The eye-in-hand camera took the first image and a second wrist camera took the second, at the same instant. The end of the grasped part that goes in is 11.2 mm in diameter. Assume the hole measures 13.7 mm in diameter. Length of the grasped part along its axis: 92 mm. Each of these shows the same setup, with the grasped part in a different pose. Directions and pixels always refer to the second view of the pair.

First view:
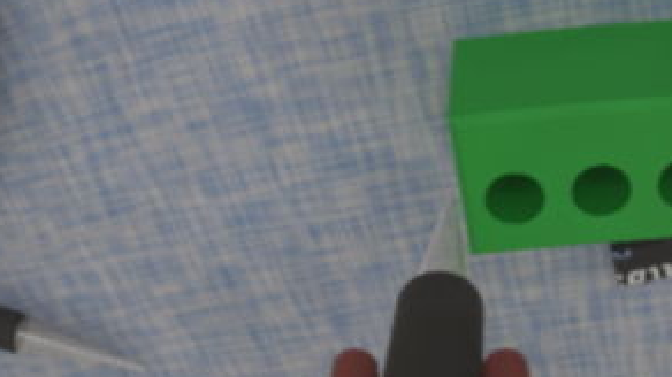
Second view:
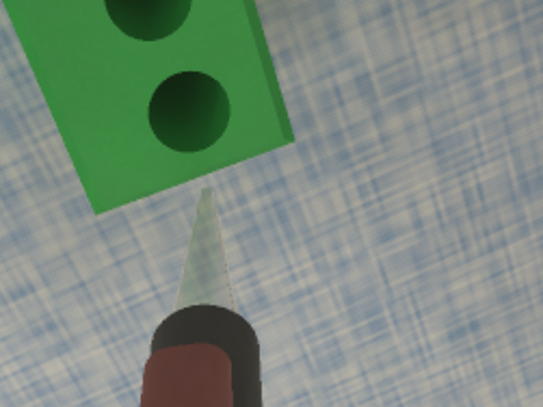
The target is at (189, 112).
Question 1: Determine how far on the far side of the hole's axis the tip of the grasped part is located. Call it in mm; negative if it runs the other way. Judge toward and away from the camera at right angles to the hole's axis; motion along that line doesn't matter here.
14.1

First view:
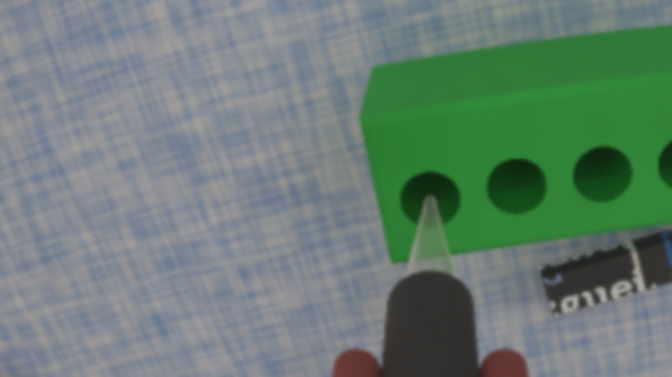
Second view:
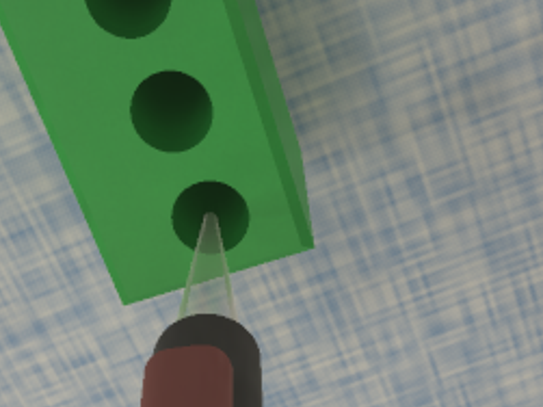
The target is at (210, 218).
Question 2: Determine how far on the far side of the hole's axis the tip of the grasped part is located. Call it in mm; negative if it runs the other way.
0.0
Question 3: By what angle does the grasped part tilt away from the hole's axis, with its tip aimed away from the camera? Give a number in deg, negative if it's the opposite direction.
0

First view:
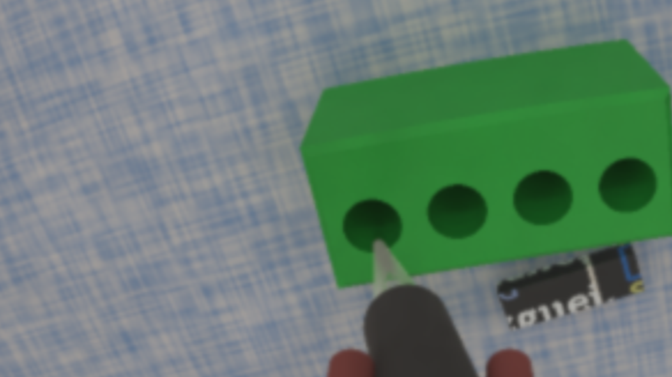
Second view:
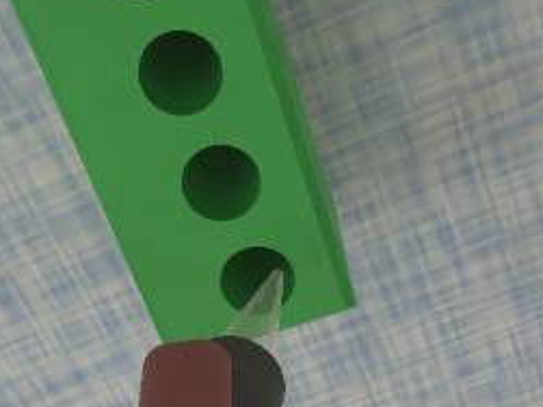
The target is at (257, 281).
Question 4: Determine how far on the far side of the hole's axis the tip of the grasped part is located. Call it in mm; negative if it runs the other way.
-1.6
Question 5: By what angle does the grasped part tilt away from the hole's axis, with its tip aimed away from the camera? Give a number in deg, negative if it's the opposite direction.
9
